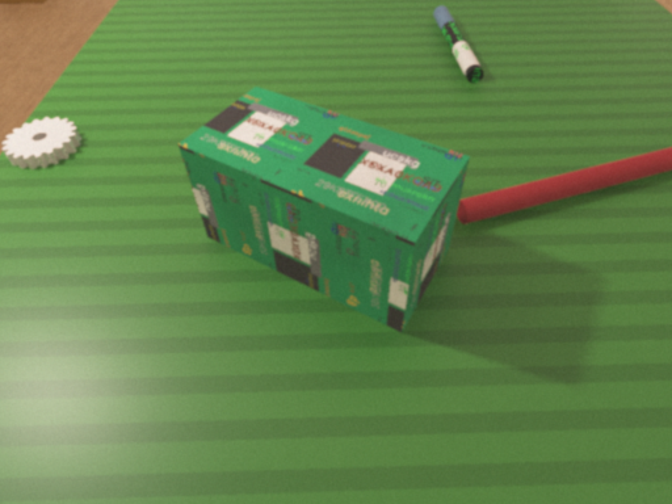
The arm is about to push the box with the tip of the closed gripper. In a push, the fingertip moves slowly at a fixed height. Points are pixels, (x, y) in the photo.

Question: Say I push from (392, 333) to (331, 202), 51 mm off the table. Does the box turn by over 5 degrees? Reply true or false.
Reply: true
